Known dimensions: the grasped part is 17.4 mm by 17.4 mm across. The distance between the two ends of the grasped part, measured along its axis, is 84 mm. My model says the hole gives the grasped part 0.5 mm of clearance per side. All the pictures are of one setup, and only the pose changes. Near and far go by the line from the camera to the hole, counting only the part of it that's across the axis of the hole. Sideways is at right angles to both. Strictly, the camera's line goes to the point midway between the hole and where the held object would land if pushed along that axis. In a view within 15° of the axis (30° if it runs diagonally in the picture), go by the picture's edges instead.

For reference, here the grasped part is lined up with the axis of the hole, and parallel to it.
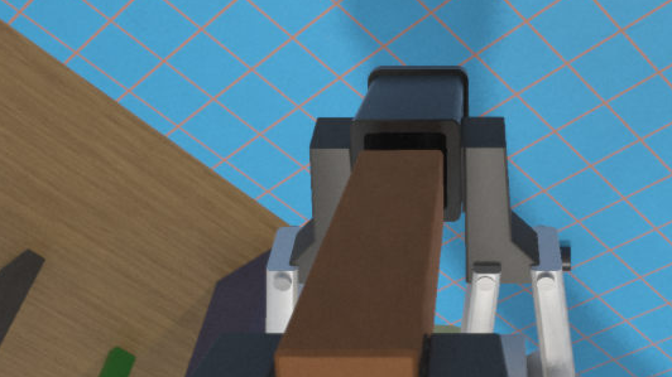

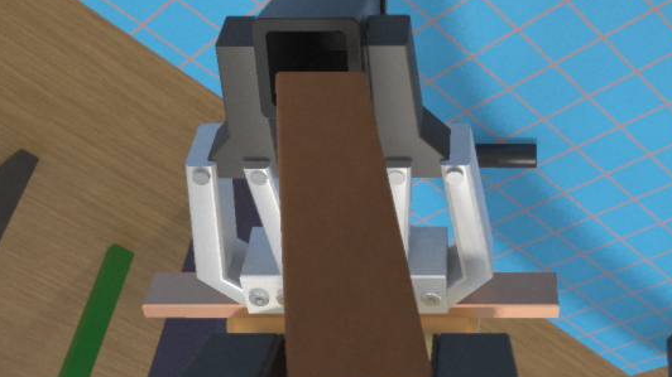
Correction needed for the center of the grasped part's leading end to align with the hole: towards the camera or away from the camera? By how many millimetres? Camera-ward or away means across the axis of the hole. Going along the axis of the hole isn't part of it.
away, 4 mm
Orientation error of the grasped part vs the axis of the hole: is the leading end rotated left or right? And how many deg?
left, 15°
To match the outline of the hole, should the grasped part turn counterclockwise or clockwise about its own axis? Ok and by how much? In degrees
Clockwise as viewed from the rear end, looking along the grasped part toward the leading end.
counterclockwise, 5°
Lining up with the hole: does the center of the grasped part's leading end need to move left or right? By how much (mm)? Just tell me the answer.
left, 6 mm
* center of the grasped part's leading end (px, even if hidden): (320, 109)

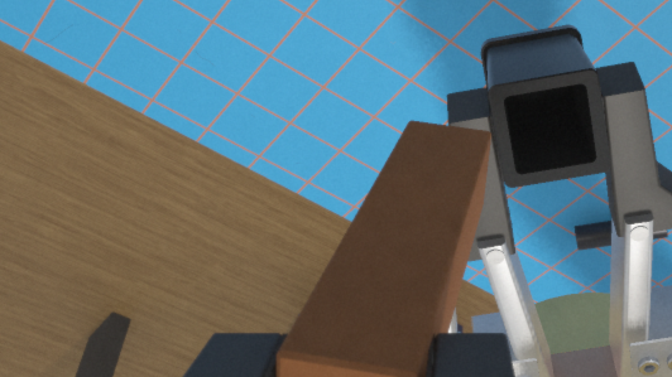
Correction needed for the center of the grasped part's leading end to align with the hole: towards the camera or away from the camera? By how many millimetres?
towards, 1 mm
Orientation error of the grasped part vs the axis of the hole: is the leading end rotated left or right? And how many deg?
right, 7°
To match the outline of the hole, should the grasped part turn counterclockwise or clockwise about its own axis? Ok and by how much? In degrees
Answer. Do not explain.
counterclockwise, 16°
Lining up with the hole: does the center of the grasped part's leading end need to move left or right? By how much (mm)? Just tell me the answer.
right, 23 mm
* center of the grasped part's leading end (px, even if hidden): (446, 163)

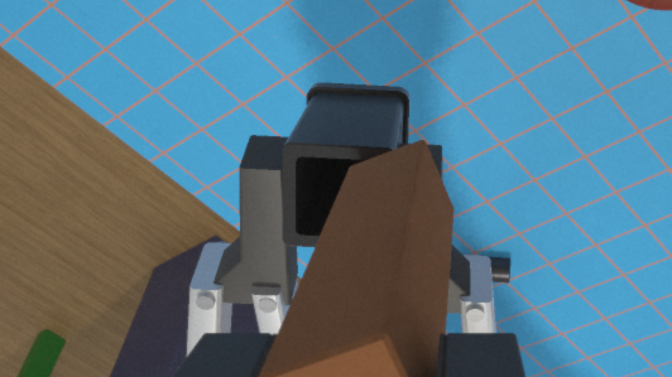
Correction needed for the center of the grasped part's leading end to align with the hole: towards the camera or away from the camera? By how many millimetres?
away, 7 mm
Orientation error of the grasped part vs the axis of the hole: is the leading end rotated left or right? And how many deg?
right, 2°
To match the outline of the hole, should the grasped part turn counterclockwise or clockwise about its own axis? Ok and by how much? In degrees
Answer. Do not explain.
clockwise, 25°
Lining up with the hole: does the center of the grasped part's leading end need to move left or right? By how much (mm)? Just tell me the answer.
left, 13 mm
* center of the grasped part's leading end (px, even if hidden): (402, 188)

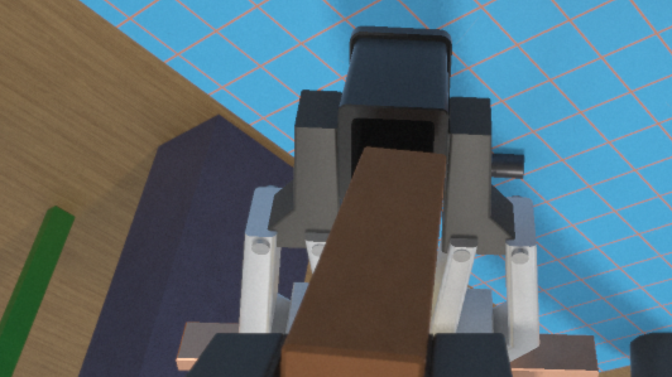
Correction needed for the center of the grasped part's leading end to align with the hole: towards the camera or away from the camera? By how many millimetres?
towards, 1 mm
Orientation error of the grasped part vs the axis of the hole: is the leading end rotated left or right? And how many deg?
right, 3°
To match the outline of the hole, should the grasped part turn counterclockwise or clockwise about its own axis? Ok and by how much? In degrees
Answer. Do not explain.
counterclockwise, 2°
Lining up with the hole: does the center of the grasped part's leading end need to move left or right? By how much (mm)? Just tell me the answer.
left, 3 mm
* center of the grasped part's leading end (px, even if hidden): (402, 188)

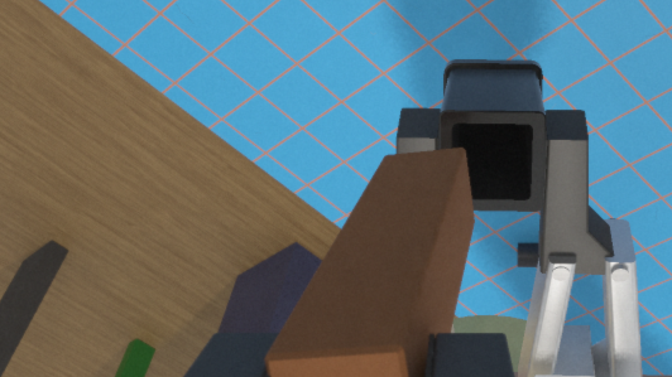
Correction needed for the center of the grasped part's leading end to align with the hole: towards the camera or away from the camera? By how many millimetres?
towards, 2 mm
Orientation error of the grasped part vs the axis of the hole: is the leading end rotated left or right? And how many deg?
right, 3°
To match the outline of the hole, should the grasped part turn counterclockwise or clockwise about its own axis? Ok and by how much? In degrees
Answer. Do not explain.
clockwise, 8°
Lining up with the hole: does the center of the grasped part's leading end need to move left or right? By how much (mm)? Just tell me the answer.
right, 13 mm
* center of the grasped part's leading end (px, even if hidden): (429, 189)

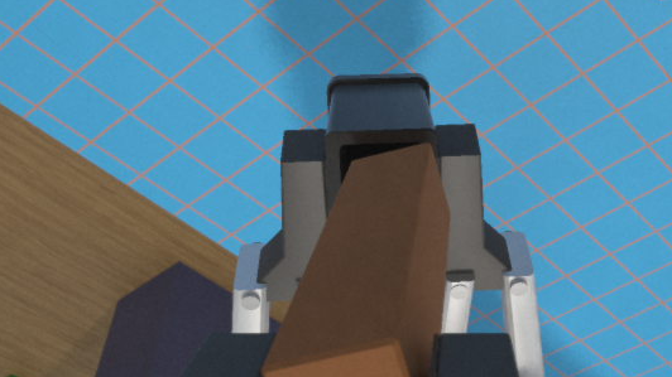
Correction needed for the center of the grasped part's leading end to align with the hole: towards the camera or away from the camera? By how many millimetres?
away, 1 mm
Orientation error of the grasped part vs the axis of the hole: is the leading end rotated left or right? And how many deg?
right, 7°
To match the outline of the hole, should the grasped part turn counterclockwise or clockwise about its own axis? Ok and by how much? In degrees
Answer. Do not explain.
clockwise, 14°
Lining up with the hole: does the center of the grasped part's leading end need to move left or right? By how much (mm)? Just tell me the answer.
left, 4 mm
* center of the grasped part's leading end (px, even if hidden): (401, 188)
